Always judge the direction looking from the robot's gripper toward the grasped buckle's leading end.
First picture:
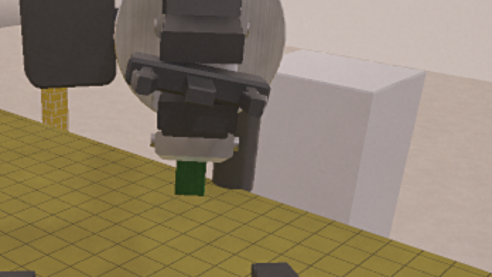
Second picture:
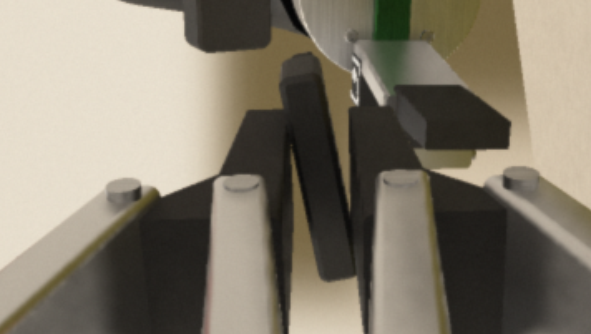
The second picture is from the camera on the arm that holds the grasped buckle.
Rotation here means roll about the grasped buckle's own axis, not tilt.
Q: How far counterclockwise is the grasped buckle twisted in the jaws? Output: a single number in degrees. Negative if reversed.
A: +9
